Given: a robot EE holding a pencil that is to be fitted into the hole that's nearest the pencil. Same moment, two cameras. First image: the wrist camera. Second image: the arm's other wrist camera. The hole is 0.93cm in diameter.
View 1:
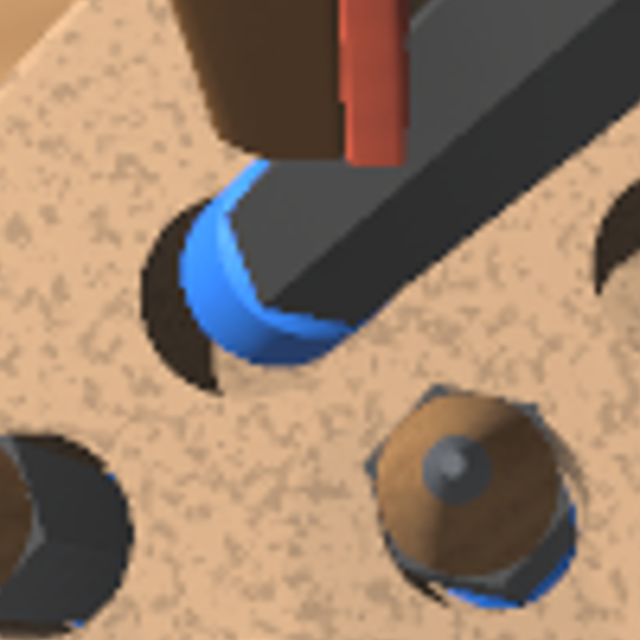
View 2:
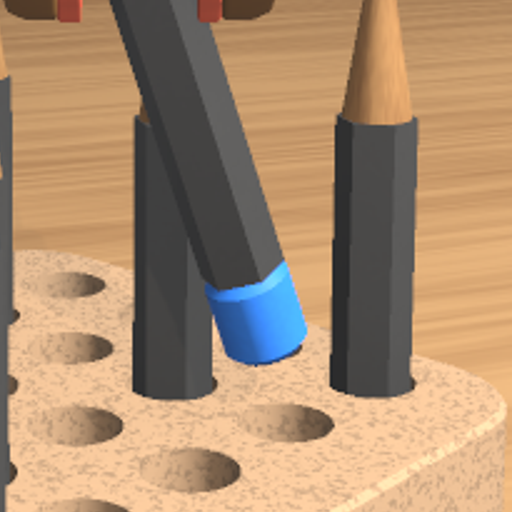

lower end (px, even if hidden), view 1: (270, 279)
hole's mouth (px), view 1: (243, 294)
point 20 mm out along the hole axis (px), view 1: (206, 255)
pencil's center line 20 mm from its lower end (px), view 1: (392, 171)
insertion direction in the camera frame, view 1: [0.04, 0.13, 0.99]
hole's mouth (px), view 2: (285, 422)
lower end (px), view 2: (268, 348)
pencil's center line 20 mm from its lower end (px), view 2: (208, 162)
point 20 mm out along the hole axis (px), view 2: (288, 221)
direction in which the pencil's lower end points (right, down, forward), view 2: [0.31, 0.91, 0.28]
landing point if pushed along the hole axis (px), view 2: (267, 422)
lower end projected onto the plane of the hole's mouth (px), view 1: (281, 292)

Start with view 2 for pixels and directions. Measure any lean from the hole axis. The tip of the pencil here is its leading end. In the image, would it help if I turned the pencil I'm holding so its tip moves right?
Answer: No

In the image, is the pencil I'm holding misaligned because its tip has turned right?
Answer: Yes

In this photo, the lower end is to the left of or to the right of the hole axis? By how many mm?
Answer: 1.7 mm left

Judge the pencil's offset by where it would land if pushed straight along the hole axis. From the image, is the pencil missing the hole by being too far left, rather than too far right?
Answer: Yes

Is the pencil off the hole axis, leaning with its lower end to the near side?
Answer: no

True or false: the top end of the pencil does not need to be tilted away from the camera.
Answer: False

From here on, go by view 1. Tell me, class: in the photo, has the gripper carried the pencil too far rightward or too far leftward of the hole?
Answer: It has carried it too far rightward.

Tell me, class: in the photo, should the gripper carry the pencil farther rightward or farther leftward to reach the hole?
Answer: It should carry it farther leftward.

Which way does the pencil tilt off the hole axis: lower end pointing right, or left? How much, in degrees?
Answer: 18 degrees left
